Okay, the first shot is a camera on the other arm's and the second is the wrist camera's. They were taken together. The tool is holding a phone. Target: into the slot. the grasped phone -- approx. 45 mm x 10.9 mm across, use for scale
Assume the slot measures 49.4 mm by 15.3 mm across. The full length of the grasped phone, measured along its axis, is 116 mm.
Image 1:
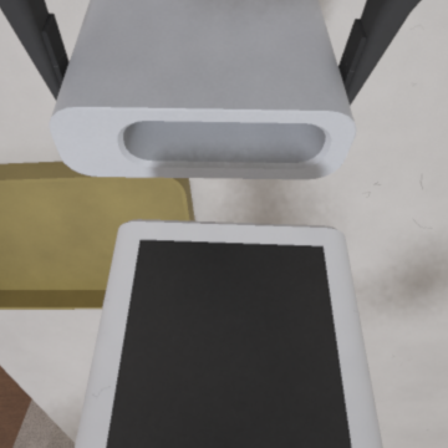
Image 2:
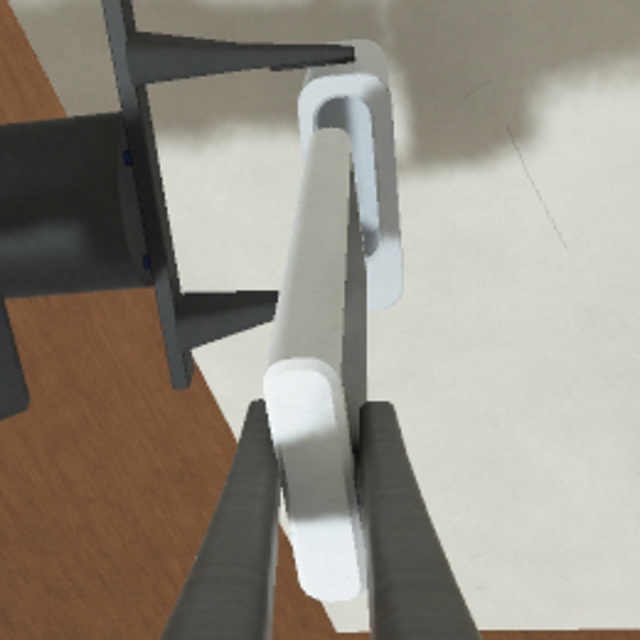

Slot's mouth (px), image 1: (224, 146)
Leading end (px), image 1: (230, 232)
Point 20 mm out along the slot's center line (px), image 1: (225, 218)
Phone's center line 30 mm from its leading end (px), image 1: (228, 402)
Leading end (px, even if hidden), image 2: (338, 208)
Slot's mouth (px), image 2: (348, 182)
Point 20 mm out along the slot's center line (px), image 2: (347, 204)
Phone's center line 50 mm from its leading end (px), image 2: (332, 293)
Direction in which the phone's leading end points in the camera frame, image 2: [0.11, -0.43, 0.90]
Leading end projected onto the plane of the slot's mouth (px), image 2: (340, 180)
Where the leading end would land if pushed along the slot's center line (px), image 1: (227, 140)
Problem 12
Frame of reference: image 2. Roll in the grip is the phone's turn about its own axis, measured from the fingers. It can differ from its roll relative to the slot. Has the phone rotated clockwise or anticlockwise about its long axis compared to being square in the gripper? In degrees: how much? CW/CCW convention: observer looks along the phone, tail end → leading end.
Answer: Anticlockwise, 8°
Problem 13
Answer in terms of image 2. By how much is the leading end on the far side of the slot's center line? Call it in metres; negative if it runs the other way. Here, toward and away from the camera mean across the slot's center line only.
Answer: -0.0003
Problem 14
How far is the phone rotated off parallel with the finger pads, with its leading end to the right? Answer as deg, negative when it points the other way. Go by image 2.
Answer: 2
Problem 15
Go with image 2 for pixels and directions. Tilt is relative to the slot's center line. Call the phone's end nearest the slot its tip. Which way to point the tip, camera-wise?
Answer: Away from the camera.
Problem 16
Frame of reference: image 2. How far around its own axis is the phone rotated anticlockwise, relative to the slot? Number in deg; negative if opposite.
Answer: 2
